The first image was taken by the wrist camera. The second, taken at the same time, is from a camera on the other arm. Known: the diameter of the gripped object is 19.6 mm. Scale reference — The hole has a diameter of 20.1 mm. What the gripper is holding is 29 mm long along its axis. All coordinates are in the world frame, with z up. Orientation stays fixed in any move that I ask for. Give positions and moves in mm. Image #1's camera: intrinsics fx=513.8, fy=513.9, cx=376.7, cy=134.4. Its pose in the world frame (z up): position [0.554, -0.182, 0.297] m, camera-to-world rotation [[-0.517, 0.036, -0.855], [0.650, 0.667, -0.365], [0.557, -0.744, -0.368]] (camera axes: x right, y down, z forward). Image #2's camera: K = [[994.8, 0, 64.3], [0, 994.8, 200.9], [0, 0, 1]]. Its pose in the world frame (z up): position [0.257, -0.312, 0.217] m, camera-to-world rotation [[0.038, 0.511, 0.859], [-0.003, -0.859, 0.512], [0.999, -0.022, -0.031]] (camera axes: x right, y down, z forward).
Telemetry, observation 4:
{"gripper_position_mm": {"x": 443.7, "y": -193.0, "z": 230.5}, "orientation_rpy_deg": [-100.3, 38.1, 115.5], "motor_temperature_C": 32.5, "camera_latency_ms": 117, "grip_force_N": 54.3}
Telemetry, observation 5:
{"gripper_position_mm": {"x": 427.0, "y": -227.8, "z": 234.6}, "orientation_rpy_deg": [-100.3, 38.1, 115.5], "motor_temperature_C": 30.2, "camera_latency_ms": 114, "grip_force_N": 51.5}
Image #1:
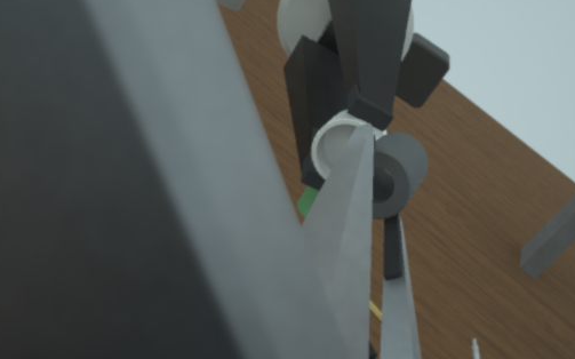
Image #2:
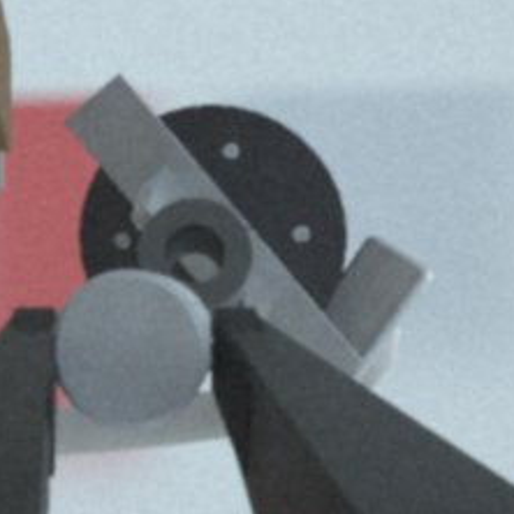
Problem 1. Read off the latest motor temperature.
30.2 C
